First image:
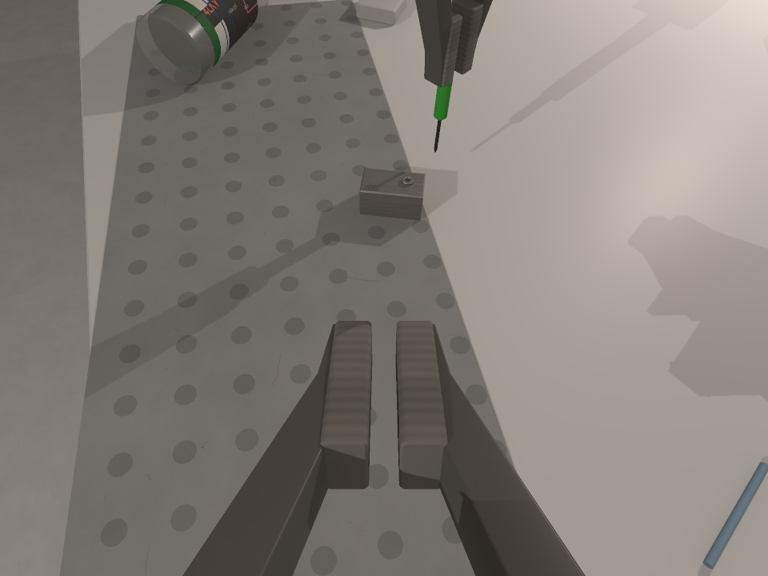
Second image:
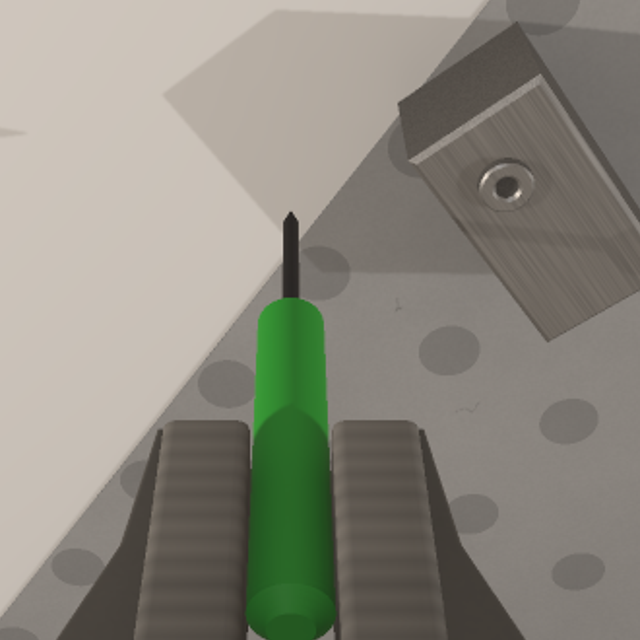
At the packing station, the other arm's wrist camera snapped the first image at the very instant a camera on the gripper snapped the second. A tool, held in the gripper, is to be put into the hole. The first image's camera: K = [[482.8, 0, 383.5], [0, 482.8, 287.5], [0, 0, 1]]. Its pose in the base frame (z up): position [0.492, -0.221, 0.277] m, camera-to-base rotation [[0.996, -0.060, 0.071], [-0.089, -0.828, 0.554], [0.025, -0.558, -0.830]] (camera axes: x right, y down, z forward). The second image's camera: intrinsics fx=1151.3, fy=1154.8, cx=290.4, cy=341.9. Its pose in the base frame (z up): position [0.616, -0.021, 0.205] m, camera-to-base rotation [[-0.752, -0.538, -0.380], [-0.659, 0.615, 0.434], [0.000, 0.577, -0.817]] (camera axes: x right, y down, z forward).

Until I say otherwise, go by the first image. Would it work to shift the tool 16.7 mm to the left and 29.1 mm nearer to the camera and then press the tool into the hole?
Yes. It's already straight, so go ahead.
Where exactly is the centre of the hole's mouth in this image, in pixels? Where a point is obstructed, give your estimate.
(407, 179)
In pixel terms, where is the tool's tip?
(435, 153)
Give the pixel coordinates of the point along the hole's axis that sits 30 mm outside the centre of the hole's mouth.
(410, 143)
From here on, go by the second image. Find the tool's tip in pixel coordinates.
(290, 212)
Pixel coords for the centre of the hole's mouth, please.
(507, 189)
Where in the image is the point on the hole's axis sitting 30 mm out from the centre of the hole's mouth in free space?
(542, 295)
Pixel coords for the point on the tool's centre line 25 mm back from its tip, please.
(290, 300)
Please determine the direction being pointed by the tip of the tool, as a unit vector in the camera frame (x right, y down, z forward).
[0.00, -0.58, 0.82]
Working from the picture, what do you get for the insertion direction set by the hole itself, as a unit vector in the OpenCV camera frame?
[0.00, -0.58, 0.82]
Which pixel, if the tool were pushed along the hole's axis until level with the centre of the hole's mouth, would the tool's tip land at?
(290, 211)
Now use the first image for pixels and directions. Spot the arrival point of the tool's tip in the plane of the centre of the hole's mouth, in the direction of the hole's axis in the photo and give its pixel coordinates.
(434, 153)
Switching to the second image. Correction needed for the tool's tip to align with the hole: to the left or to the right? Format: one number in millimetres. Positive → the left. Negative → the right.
-33.4
